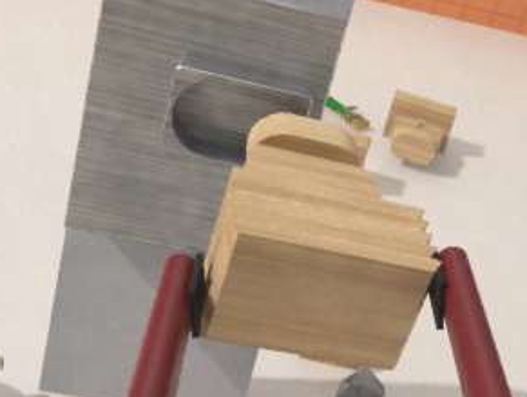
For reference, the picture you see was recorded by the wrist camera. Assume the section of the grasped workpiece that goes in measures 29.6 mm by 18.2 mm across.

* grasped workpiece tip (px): (302, 146)
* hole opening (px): (235, 124)
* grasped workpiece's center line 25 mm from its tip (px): (307, 196)
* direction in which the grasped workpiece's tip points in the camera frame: [-0.13, -0.47, 0.87]
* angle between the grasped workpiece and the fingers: 6°
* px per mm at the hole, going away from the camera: 3.5
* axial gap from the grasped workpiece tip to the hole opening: 4 mm
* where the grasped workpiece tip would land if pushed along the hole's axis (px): (302, 140)
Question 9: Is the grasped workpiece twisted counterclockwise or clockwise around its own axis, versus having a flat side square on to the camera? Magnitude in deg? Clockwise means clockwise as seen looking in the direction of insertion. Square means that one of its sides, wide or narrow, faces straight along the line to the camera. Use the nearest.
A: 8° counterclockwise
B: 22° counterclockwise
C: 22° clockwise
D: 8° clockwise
C
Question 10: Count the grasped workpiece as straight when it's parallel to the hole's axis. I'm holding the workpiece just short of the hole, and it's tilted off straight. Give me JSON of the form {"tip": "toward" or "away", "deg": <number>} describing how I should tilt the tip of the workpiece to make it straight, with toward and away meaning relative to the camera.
{"tip": "away", "deg": 5}
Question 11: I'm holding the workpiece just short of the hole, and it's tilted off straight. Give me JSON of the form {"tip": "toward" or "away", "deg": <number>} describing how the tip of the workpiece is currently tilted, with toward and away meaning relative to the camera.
{"tip": "toward", "deg": 5}
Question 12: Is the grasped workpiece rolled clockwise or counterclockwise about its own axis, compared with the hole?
clockwise
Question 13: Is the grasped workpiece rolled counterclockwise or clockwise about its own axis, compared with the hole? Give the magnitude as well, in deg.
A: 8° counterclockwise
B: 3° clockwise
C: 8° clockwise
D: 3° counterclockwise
B
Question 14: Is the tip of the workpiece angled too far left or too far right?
Too far left
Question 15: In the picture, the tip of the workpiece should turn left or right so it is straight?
right
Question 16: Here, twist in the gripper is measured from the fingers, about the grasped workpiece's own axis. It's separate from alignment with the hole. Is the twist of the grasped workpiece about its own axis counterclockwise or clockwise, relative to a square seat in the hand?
clockwise
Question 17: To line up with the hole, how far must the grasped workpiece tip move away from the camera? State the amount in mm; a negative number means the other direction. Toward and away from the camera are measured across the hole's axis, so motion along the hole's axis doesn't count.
-2
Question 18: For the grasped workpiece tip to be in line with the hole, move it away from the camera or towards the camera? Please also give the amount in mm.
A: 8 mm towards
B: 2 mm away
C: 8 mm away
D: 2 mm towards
D
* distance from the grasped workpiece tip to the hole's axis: 18 mm
